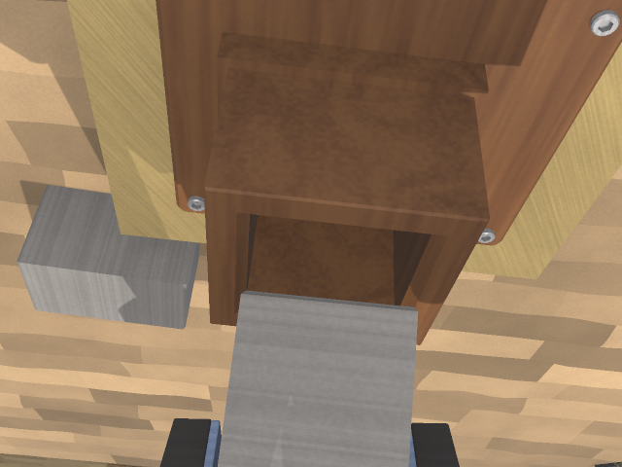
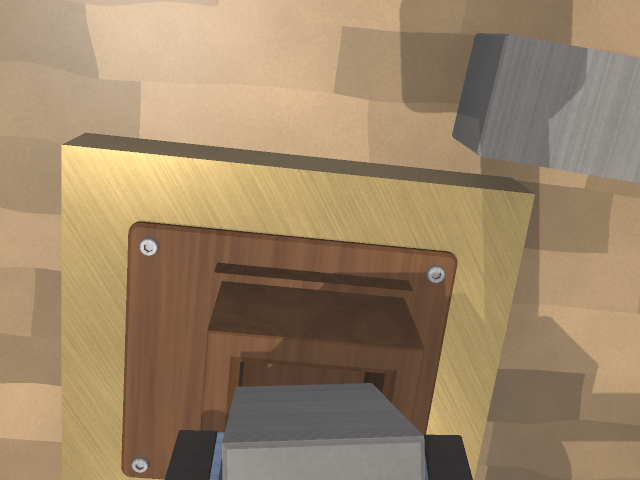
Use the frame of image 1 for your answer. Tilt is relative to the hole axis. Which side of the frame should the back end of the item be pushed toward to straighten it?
Right

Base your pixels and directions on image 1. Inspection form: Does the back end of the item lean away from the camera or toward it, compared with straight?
The back end leans 21° away from the camera.
